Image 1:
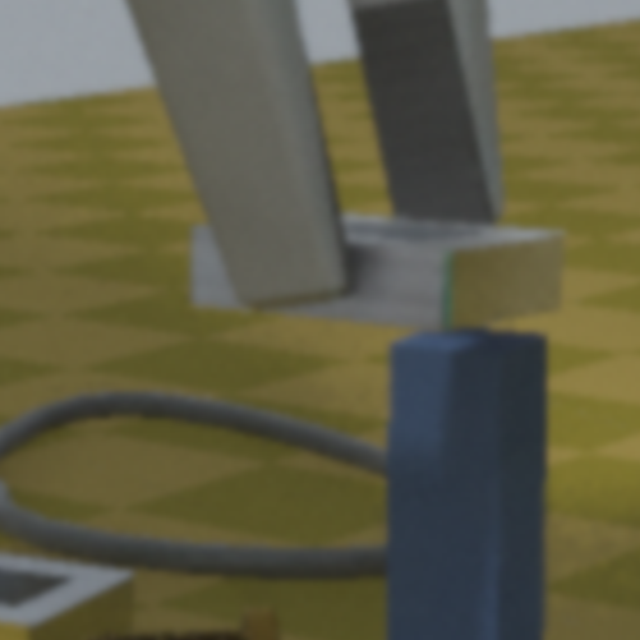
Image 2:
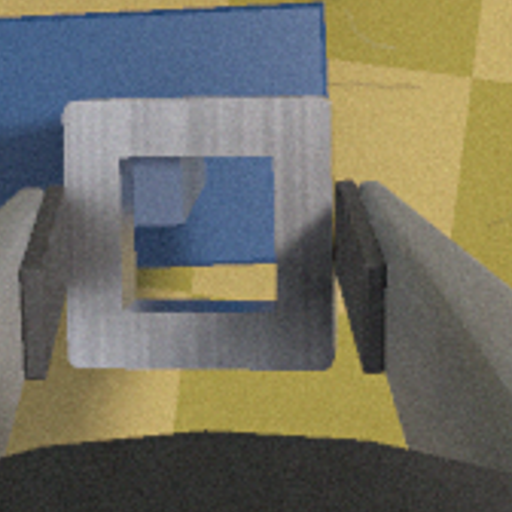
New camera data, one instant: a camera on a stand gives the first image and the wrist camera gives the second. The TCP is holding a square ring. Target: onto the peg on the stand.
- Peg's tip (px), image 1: [469, 338]
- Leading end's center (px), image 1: [378, 307]
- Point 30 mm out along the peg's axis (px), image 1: [472, 80]
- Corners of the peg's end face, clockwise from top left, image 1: [388, 343], [439, 323], [549, 333], [501, 355]
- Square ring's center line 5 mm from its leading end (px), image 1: [380, 264]
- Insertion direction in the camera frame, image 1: [-0.01, 0.99, 0.17]
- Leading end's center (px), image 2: [206, 225]
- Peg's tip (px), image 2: [126, 172]
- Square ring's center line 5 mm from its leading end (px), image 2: [201, 230]
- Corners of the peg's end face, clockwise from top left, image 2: [70, 119], [178, 115], [183, 224], [75, 228]
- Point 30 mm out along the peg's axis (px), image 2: [97, 194]
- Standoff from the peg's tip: 5 mm
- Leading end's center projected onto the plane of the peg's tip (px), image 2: [208, 221]
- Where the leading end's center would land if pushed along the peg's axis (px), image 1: [378, 349]

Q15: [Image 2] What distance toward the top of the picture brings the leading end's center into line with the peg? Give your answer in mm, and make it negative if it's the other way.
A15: +6

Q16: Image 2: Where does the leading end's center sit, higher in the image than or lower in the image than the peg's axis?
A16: Lower

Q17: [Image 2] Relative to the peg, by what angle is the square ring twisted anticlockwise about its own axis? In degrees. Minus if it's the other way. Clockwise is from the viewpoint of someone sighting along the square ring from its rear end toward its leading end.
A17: -1

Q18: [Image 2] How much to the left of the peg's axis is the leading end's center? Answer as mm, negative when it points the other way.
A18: -11

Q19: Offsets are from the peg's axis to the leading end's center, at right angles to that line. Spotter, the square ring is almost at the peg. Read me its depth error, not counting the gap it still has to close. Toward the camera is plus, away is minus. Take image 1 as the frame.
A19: +7 mm
